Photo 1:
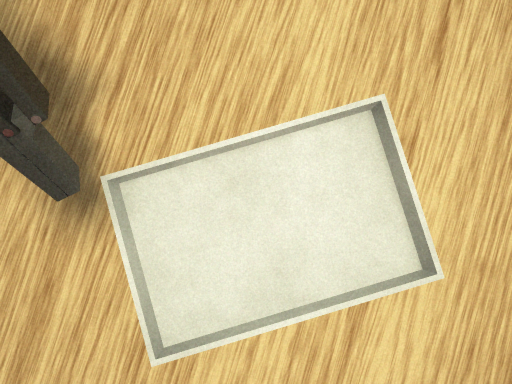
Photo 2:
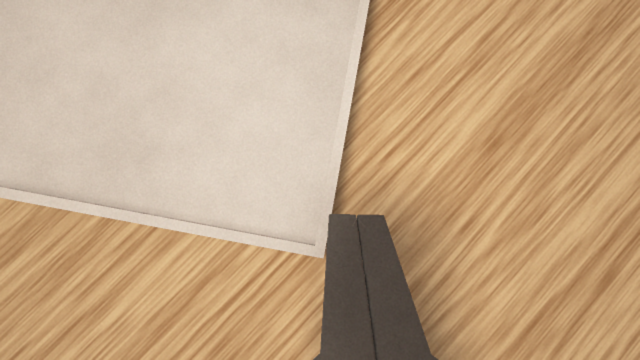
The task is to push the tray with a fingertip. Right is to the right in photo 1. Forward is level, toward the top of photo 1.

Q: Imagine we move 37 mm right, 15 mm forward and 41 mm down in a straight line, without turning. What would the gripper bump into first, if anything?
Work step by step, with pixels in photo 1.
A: Path of the gripper's tip: (68, 183) to (147, 167)
Height above the table: 60 mm to 18 mm
After 43 mm, a finger hits the tray at (118, 171).
Answer: The tray
